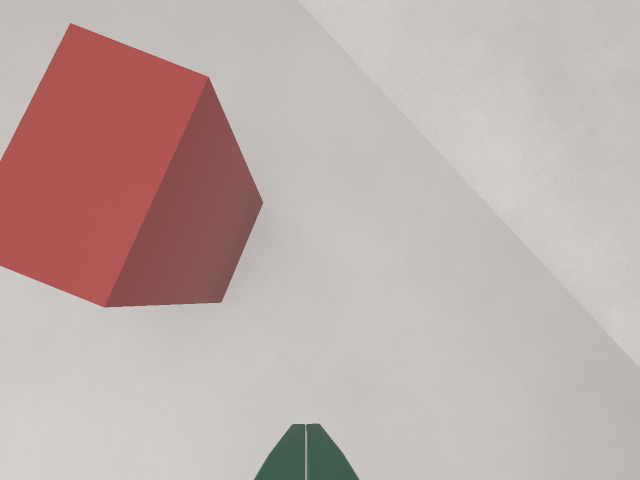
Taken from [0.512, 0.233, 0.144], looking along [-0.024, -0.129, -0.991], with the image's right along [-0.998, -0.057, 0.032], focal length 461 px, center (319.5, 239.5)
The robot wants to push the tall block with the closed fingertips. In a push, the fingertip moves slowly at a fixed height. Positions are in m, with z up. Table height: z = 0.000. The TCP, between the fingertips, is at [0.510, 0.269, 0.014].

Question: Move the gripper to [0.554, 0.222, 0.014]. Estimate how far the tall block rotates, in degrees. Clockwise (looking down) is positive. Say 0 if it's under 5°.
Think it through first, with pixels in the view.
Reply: The push goes from [305, 436] to [158, 252].
In the view, it goes mostly up.
The center of mass is at [174, 215]. Projected to the push's height, it's at [202, 233].
The push's line passes left of the center of mass.
Pushing up, left of the center of mass, turns it clockwise.
Answer: 38

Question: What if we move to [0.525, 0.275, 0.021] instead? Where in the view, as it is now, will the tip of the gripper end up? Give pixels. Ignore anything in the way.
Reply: [241, 464]

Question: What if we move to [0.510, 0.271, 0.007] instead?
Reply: [305, 436]

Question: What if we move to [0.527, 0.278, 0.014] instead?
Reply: [239, 467]

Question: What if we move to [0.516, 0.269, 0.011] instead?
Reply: [282, 431]
